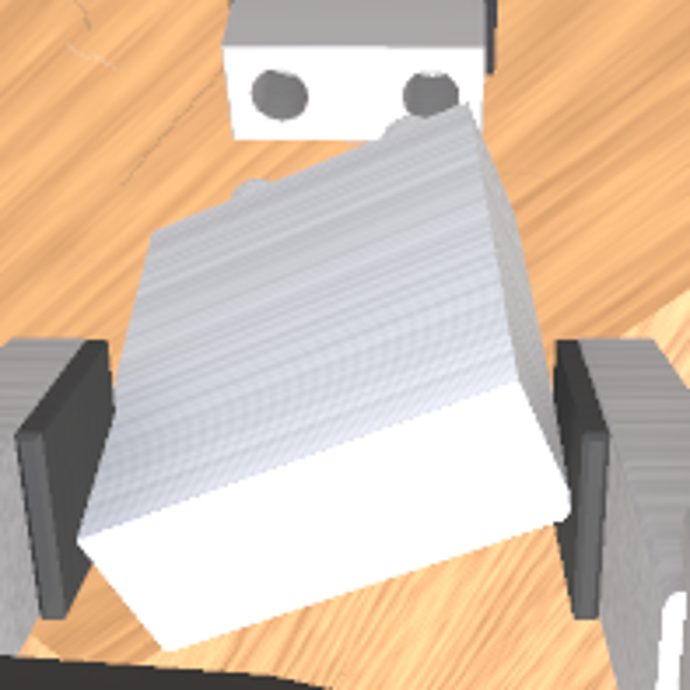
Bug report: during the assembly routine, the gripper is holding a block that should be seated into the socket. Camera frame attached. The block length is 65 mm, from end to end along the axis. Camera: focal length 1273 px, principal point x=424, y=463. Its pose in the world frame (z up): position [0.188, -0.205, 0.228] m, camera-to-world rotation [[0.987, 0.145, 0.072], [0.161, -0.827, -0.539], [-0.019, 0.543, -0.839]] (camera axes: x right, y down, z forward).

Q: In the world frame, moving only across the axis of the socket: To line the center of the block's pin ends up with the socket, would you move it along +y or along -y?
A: -y
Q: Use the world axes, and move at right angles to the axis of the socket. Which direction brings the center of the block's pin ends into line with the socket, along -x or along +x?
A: +x
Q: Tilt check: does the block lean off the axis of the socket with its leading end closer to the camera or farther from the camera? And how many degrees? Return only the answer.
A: Farther, 8 deg
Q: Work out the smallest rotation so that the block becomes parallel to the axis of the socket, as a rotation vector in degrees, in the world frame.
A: [8, -2, -1]
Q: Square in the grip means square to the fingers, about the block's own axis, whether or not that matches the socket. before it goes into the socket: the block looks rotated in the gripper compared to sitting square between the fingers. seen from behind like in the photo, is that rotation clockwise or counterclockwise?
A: counterclockwise
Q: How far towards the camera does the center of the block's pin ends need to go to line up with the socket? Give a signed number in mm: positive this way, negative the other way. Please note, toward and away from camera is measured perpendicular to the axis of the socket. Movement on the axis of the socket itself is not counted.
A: -1.3
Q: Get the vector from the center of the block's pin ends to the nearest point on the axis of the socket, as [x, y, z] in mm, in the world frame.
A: [1.5, -1.3, -0.4]
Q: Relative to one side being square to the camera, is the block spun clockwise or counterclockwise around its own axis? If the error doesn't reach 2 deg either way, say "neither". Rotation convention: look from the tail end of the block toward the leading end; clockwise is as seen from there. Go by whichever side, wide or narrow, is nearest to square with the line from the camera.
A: Counterclockwise
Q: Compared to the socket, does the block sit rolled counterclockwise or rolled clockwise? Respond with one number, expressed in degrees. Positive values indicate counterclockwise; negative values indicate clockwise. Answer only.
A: 22
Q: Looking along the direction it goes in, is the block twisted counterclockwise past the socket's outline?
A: Yes.
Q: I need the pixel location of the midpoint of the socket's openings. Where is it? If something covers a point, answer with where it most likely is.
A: x=355, y=96
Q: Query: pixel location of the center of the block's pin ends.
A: x=334, y=173
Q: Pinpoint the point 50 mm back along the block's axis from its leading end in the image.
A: x=330, y=418
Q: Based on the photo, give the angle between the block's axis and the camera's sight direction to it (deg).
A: 26 deg
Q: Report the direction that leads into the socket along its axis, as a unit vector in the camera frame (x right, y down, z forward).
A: [0.02, -0.72, 0.69]
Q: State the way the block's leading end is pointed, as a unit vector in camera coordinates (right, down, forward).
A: [-0.05, -0.63, 0.78]
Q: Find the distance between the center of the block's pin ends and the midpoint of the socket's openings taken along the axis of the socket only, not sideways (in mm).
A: 20.6 mm
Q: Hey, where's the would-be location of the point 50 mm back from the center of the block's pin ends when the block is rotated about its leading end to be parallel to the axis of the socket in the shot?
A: x=299, y=470
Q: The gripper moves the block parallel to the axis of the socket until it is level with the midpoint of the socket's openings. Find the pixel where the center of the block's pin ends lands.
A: x=345, y=86
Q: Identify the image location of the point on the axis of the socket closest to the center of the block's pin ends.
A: x=345, y=184
